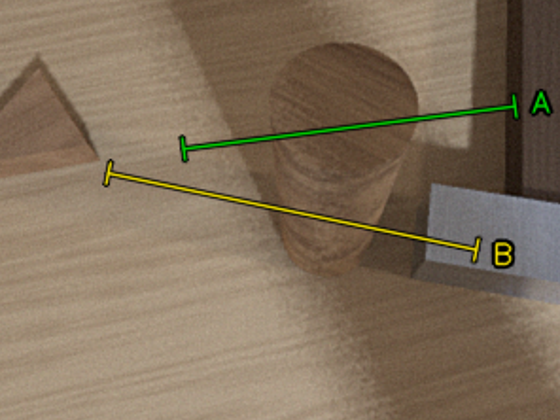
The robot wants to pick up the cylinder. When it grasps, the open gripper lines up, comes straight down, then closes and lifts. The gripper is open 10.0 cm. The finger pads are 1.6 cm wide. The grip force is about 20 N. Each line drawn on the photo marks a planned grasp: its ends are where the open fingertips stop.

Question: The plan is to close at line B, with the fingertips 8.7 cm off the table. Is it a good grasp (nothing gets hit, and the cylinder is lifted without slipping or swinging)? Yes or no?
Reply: No
